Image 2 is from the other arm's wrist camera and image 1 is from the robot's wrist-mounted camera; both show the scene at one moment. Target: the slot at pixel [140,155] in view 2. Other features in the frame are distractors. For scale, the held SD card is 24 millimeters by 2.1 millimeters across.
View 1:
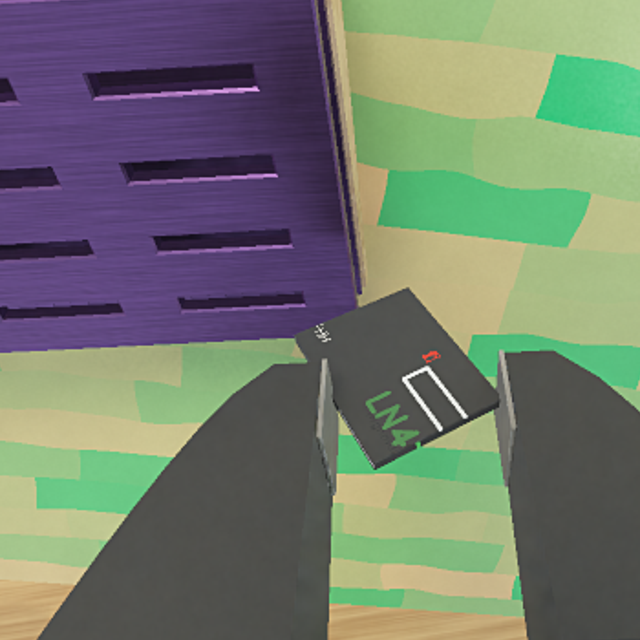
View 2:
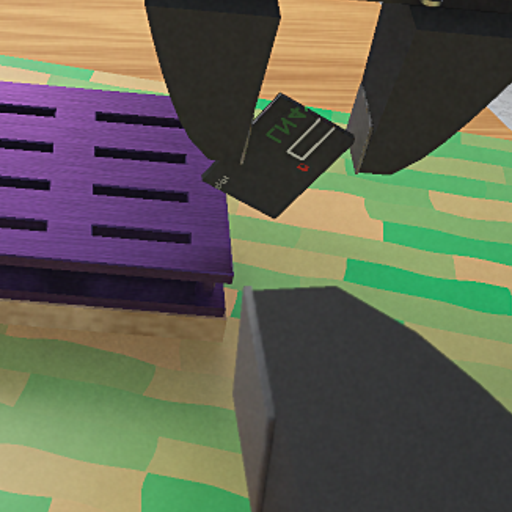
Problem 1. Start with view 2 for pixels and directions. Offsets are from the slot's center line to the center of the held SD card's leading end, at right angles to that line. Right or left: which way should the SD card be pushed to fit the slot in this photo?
It should be pushed to the left.

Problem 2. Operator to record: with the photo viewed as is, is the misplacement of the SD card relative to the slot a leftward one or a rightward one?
Rightward

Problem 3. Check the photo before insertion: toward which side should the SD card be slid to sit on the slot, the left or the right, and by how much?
The left, 28.2 mm

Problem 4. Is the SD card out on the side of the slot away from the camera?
No

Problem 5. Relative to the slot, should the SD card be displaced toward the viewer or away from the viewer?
Away from the viewer

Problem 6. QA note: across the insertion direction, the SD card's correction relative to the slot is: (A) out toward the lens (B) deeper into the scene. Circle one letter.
B

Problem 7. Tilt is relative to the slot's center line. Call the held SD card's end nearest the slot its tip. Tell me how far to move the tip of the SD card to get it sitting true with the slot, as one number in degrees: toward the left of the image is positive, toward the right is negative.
-27.1°
